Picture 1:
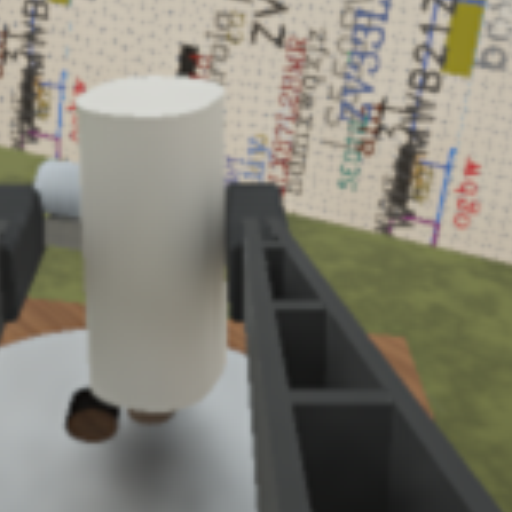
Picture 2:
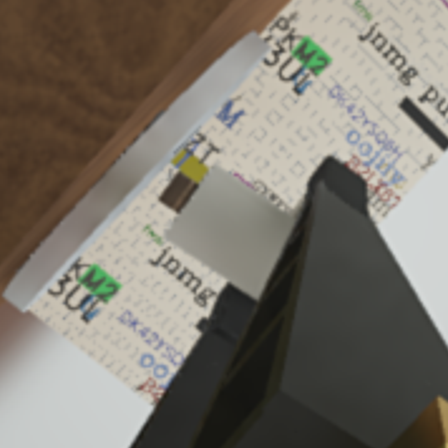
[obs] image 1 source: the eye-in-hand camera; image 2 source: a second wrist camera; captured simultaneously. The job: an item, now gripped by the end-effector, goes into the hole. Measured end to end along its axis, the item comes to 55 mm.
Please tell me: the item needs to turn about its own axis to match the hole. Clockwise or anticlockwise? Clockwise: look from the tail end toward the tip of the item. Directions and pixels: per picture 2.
anticlockwise
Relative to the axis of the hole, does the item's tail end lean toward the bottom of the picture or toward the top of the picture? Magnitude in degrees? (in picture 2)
7° up
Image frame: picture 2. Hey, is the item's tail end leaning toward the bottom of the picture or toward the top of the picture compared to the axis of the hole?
up
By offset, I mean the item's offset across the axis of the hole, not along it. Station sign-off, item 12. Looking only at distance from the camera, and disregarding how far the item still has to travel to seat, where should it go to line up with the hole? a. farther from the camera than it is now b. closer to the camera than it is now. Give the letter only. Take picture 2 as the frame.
b
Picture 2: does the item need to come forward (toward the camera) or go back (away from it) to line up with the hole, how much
forward, 4 mm
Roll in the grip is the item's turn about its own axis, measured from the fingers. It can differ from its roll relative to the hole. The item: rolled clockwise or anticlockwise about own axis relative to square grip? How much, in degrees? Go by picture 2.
20° clockwise
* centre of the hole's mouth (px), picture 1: (93, 413)
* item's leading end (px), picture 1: (159, 401)
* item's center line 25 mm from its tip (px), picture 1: (155, 268)
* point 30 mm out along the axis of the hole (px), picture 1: (107, 257)
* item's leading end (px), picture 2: (167, 184)
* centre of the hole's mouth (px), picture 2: (186, 141)
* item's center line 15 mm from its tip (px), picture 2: (221, 221)
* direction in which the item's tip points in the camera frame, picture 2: [-0.79, -0.57, -0.22]
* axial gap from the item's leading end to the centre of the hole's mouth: 4 mm
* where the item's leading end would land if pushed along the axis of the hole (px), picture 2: (155, 174)
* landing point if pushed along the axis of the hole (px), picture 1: (157, 419)
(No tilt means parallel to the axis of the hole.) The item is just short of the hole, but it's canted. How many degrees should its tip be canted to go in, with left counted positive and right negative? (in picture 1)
+7°
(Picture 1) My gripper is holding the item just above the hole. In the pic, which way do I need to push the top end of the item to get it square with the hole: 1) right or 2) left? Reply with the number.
1
